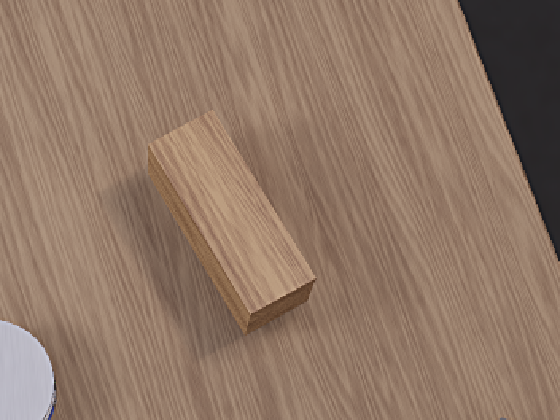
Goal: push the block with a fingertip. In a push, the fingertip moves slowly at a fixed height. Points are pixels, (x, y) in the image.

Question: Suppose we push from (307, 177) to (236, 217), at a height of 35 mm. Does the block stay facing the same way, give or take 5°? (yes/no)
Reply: yes
